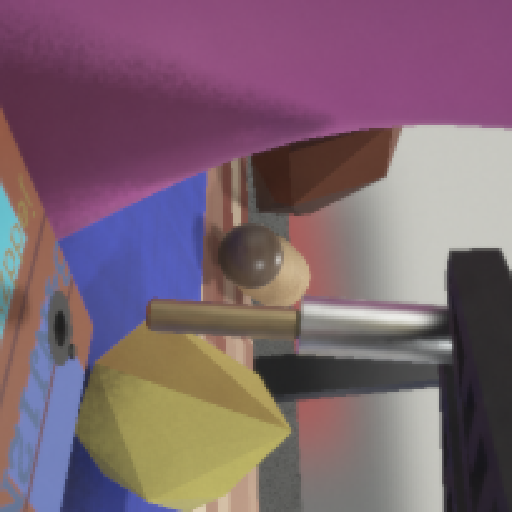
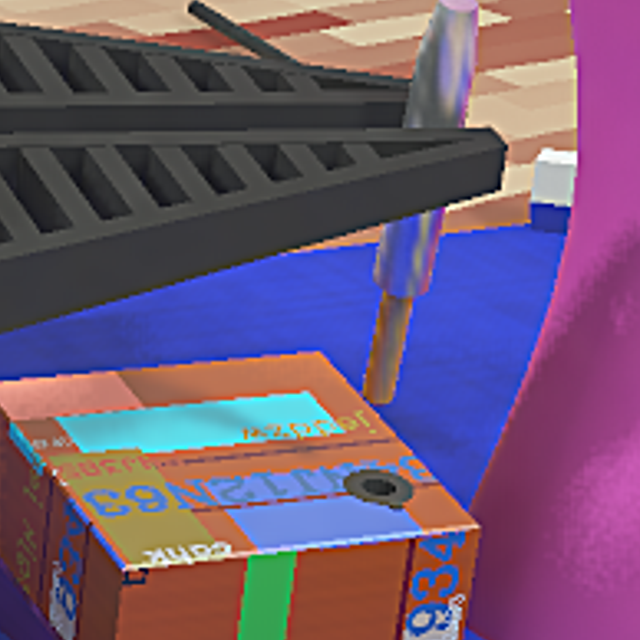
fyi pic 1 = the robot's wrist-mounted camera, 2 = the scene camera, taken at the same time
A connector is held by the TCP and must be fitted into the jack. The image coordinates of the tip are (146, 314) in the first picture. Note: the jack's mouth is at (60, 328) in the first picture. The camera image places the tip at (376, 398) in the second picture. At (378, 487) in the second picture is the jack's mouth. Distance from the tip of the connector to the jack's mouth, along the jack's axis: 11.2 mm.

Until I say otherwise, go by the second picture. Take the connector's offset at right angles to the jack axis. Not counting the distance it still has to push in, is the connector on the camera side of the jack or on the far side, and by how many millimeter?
On the far side, 3 mm.
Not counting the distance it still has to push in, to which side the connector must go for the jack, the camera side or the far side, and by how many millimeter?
To the camera side, 3 mm.
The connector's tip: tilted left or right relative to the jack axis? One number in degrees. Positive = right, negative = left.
-3
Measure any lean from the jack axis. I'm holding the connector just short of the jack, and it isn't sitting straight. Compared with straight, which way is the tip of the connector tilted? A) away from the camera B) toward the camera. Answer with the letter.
A
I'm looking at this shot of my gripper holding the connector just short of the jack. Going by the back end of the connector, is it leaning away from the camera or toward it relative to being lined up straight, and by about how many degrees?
Toward the camera, 7°
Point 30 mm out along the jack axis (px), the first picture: (308, 323)
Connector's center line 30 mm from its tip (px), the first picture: (399, 331)
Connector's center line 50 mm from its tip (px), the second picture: (446, 60)
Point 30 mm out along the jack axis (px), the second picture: (409, 277)
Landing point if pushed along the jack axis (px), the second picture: (365, 475)
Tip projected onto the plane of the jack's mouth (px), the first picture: (52, 316)
